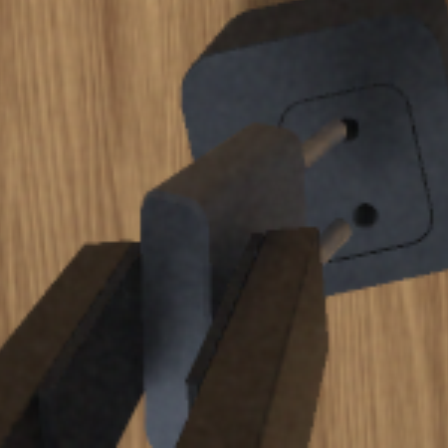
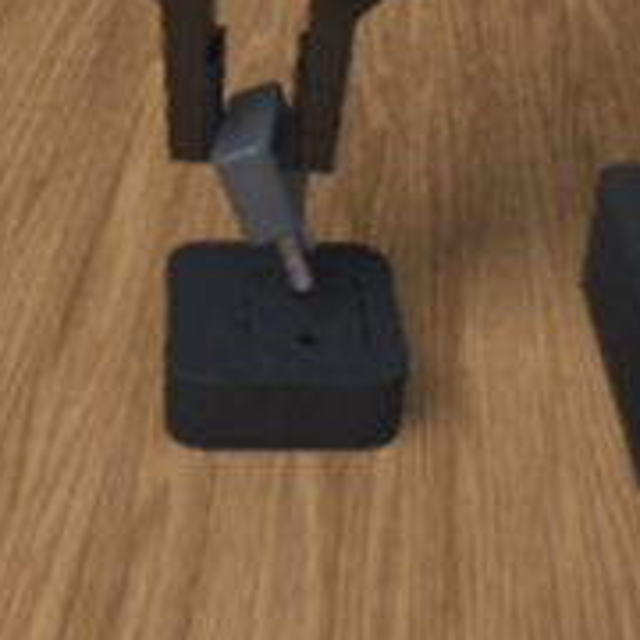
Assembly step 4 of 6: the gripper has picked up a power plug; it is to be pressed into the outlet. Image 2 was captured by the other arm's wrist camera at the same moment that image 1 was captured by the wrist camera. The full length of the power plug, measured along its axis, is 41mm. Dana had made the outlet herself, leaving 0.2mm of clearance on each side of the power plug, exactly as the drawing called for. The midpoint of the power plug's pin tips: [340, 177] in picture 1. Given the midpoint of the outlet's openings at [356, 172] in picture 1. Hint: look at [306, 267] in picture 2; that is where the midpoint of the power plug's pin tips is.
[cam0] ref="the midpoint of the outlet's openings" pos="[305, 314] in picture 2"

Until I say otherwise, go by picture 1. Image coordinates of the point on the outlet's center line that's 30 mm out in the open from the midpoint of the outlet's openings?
[322, 284]
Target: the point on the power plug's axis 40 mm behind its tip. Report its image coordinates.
[179, 324]
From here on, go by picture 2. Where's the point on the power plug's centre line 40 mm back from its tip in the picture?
[248, 122]
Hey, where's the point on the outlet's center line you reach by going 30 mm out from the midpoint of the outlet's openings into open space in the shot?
[314, 210]
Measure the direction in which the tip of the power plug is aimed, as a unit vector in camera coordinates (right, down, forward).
[0.34, 0.82, 0.45]
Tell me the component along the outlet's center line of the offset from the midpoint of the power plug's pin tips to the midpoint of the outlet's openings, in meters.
0.0100 m
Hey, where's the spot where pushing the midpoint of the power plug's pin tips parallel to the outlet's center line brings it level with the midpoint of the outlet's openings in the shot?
[303, 300]
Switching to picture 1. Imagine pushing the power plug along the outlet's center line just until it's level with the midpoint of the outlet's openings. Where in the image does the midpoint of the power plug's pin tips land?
[351, 147]
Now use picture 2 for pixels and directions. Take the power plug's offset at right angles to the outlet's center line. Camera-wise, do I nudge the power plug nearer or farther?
nearer
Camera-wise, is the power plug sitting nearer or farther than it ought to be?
farther
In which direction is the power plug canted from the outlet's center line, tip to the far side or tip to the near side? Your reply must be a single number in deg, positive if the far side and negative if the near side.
-5
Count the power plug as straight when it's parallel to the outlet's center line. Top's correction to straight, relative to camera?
5° toward the camera.
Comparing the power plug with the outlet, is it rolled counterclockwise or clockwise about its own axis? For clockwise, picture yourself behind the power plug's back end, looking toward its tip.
clockwise
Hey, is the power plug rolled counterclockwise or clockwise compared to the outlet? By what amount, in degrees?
clockwise, 8°
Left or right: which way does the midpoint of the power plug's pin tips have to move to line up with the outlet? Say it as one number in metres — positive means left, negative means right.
-0.0007
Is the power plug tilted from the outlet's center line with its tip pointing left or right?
right
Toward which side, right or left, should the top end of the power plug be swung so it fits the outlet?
right
